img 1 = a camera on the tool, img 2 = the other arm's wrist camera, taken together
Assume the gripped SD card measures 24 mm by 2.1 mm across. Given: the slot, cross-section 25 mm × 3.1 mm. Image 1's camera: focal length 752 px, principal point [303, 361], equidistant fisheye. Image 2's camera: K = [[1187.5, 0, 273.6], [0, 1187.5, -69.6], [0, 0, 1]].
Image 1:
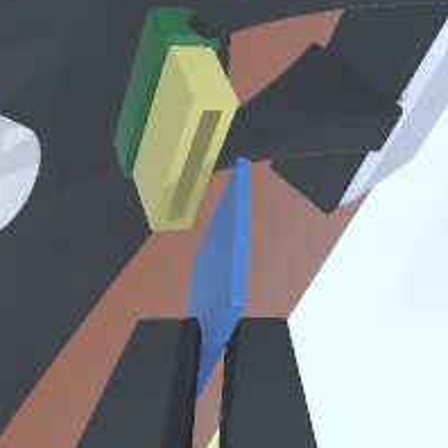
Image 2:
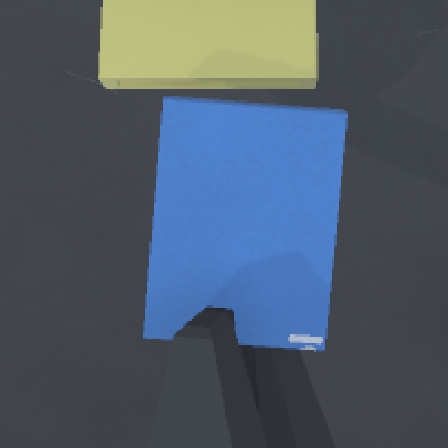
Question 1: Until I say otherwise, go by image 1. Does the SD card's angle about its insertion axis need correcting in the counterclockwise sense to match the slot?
Yes.

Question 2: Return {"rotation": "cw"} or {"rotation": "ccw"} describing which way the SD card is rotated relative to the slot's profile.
{"rotation": "cw"}

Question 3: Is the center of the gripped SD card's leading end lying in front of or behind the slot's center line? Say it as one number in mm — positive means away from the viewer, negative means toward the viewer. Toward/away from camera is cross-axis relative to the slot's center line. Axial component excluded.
8

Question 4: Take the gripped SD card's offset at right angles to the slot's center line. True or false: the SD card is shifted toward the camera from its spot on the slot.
False

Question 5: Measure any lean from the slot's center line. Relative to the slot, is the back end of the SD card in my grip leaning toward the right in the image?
No

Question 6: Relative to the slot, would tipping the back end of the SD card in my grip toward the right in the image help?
Yes

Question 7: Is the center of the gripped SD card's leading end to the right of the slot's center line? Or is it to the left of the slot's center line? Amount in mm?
Right, 2 mm

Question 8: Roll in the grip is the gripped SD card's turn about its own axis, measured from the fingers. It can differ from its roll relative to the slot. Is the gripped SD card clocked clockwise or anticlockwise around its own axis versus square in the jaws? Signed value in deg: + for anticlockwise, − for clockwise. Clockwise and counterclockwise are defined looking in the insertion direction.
-24

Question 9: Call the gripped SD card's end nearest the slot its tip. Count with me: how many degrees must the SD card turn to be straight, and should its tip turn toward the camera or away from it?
17 degrees, toward the camera.
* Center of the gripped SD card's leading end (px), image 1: [220, 212]
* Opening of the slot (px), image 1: [191, 169]
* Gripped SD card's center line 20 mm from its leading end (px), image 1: [214, 298]
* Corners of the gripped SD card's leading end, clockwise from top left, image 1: [239, 155], [251, 159], [204, 263], [193, 260]
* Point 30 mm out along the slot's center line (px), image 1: [252, 321]
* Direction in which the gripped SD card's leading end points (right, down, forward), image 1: [-0.03, -0.77, 0.64]
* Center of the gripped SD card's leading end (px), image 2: [255, 104]
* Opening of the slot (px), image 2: [209, 83]
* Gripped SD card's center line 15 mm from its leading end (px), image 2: [245, 216]
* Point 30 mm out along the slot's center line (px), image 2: [205, 314]
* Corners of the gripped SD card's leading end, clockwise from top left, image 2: [164, 94], [346, 109], [347, 113], [163, 98]
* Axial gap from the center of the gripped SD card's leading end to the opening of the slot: 4 mm
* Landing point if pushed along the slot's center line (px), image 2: [255, 74]
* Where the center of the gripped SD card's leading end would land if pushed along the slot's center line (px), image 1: [213, 195]

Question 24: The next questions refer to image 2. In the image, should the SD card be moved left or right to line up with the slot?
Left

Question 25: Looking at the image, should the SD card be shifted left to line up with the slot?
Yes
